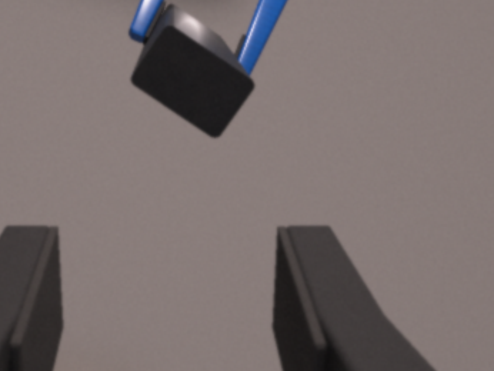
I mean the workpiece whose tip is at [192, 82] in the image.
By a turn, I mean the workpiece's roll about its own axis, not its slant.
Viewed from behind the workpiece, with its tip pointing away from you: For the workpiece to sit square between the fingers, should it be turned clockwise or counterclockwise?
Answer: Clockwise
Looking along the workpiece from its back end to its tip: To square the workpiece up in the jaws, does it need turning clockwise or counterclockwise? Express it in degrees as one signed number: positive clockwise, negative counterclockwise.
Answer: +12
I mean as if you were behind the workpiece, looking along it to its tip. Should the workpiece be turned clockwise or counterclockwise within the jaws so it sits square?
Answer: Clockwise
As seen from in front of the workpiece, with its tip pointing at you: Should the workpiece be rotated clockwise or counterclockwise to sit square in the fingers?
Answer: Counterclockwise
